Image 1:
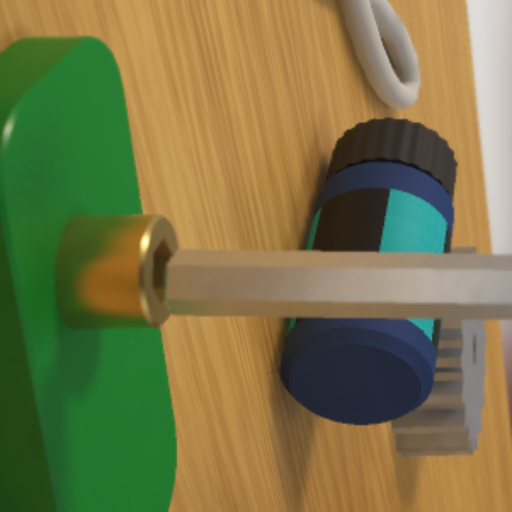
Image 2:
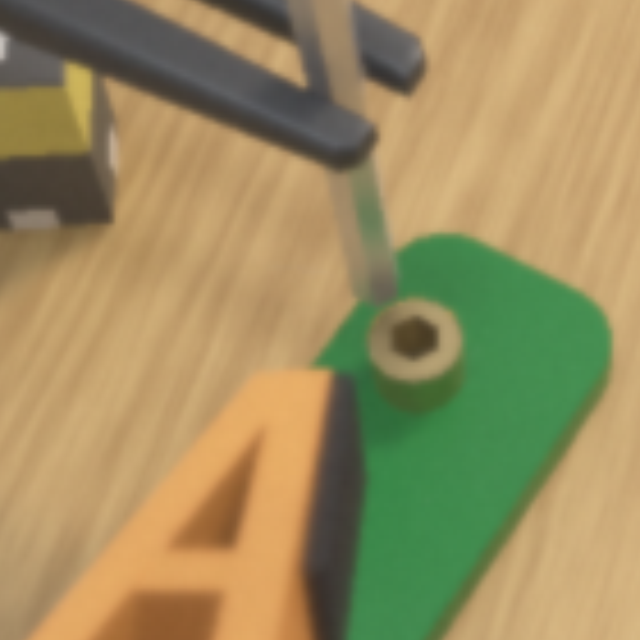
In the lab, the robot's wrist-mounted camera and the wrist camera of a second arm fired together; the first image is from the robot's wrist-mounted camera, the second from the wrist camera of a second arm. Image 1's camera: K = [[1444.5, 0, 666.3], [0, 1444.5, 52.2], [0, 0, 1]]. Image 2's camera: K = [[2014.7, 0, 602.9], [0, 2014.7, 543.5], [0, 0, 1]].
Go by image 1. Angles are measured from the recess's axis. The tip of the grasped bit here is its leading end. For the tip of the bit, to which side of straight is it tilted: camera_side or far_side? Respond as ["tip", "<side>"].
["tip", "camera_side"]

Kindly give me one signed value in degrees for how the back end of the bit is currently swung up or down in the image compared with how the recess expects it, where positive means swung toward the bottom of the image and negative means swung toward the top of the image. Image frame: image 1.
+2°

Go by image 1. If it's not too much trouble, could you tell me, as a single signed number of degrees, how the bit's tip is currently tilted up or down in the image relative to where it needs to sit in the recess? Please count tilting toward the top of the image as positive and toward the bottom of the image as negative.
+2°

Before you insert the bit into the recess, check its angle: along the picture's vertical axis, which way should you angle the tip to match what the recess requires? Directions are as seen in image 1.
Down

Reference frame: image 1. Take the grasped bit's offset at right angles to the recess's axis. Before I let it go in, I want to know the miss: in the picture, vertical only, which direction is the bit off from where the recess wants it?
Down

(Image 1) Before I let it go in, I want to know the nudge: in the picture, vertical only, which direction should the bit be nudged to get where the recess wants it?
Up

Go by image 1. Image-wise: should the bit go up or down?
Up

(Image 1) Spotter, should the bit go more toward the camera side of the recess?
No

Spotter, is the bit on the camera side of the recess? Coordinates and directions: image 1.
Yes

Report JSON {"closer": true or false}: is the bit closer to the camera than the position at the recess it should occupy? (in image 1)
{"closer": true}
